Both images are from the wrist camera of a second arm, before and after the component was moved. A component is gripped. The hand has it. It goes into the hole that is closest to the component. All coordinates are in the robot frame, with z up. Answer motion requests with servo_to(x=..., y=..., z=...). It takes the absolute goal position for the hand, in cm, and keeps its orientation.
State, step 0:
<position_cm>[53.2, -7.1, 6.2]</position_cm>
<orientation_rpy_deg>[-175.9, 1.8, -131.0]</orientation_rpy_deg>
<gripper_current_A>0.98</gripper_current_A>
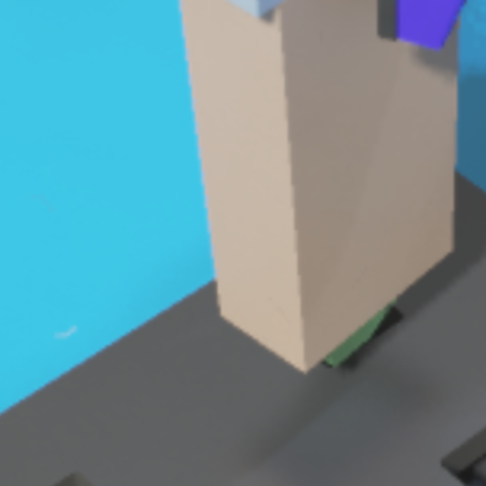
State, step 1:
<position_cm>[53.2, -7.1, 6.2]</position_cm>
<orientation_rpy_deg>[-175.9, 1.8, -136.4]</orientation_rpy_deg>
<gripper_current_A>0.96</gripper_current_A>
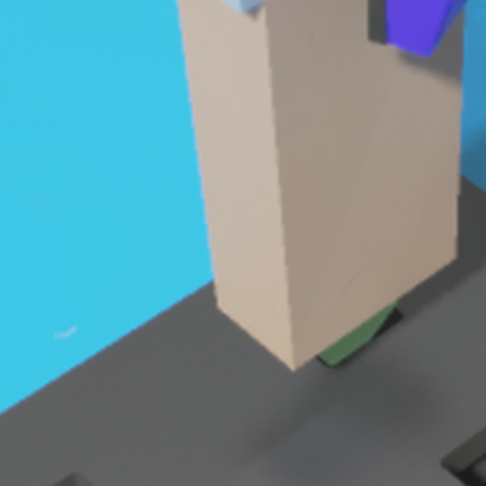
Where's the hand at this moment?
[53.2, -7.1, 6.2]
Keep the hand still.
servo_to(x=53.2, y=-7.1, z=6.2)
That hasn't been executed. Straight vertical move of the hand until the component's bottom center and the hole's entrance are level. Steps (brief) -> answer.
Now at [53.2, -7.1, 6.2]
Move by [0.0, 0.0, -0.2]
x: 53.2 + 0.0 = 53.2
y: -7.1 + 0.0 = -7.1
z: 6.2 - 0.2 = 6.0
=> servo_to(x=53.2, y=-7.1, z=6.0)
